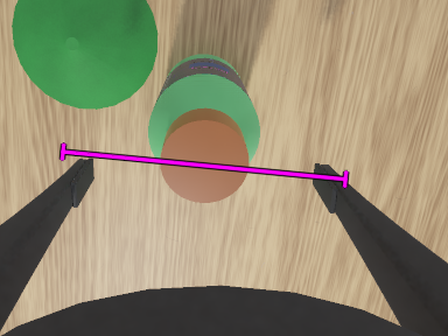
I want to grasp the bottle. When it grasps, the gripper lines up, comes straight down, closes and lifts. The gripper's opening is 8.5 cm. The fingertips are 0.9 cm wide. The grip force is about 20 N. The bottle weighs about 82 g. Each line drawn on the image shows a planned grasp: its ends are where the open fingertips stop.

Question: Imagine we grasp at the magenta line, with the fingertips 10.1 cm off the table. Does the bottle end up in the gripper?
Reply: No
